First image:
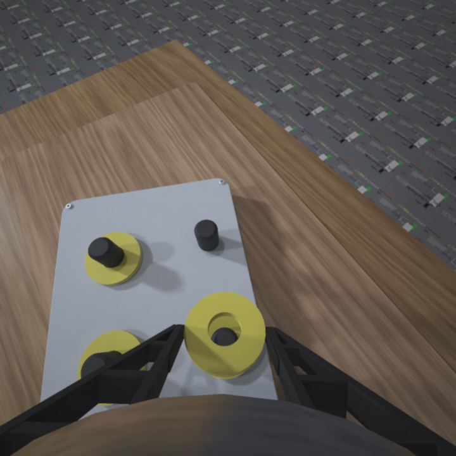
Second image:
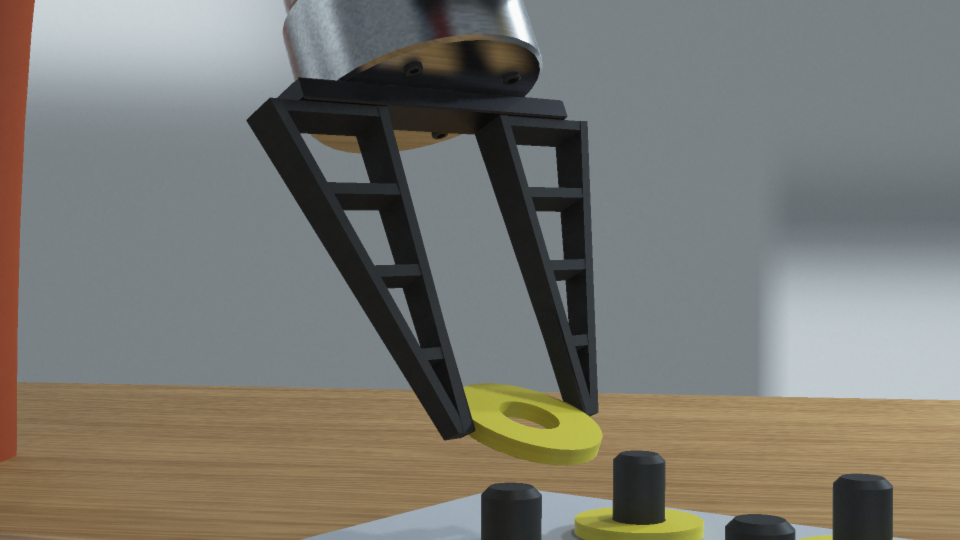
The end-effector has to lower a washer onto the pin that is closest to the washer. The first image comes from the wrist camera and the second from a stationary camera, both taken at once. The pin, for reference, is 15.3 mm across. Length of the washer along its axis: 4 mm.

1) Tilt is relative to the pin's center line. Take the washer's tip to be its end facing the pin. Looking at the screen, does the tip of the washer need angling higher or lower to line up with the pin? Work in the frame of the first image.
Higher
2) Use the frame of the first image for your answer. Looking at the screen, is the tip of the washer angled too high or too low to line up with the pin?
Too low
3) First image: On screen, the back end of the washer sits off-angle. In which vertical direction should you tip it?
Down
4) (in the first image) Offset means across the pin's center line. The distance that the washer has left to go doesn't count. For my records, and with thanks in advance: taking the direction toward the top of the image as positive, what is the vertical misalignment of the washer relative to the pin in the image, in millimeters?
+5 mm
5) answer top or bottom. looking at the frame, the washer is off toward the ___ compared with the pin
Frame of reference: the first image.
top
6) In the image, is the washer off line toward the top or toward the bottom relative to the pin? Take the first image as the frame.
Toward the top
